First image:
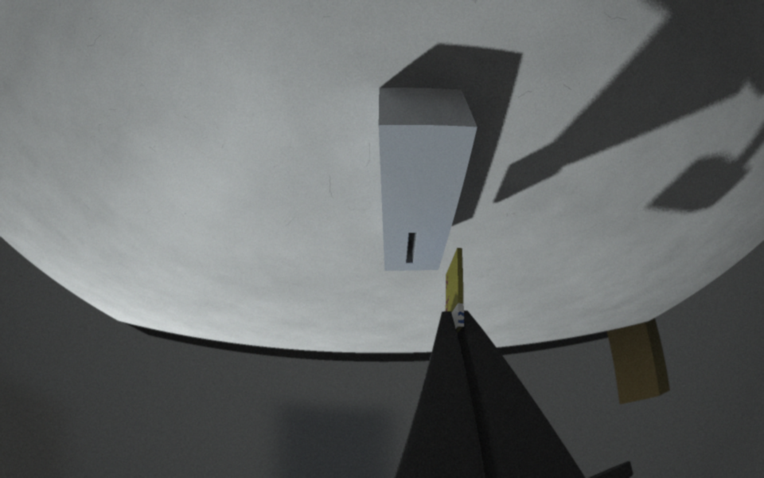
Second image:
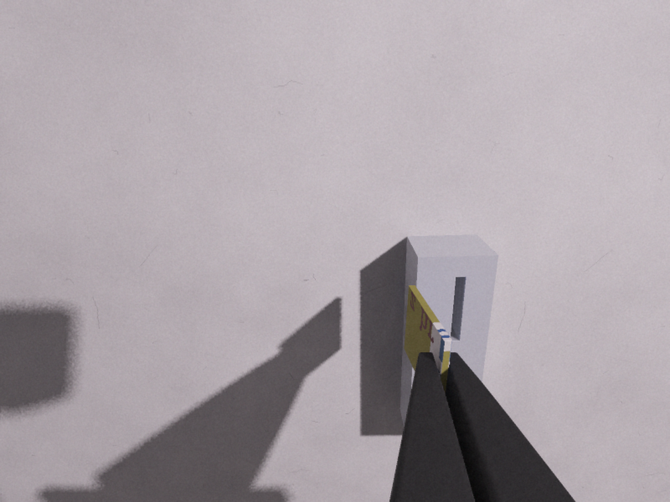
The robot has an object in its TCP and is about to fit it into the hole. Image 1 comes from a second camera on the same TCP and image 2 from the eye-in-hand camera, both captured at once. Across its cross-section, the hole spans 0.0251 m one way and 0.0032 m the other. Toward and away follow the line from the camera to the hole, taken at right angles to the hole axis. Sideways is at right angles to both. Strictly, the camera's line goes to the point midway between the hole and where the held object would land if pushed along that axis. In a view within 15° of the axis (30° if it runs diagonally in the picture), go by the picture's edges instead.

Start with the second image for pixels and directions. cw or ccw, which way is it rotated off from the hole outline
cw
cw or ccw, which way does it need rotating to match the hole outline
ccw
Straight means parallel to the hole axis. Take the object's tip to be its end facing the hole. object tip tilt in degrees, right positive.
-5.5
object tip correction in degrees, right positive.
5.5
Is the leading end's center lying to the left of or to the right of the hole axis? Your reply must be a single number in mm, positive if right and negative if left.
-16
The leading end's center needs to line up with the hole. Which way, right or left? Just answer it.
Right
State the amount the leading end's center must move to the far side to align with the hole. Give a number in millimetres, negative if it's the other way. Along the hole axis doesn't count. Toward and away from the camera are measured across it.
+9
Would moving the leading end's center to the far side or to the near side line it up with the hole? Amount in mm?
9 mm to the far side
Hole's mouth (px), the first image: [411, 249]
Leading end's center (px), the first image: [453, 262]
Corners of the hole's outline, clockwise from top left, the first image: [408, 232], [417, 232], [413, 263], [406, 263]
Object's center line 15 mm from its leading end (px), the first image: [453, 294]
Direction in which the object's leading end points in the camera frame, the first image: [0.11, -0.84, 0.54]
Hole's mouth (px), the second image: [457, 310]
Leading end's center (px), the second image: [409, 317]
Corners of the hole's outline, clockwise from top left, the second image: [455, 277], [465, 277], [459, 340], [450, 340]
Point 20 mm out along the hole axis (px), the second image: [476, 342]
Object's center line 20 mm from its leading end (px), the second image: [428, 352]
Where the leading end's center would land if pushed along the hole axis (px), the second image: [406, 308]
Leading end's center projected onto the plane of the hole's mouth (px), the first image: [451, 249]
